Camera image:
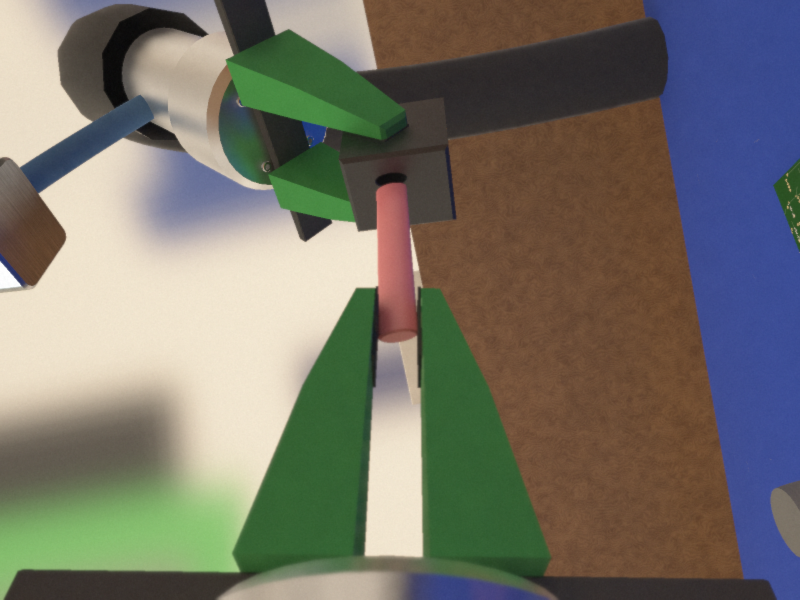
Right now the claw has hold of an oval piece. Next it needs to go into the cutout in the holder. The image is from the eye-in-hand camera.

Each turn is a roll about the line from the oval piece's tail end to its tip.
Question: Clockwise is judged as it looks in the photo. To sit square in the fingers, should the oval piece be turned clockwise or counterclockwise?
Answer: Clockwise
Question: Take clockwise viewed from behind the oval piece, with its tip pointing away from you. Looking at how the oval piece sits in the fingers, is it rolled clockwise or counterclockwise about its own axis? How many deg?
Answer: 12.9 degrees counterclockwise
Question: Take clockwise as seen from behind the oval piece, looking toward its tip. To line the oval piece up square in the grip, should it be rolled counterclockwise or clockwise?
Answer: Clockwise
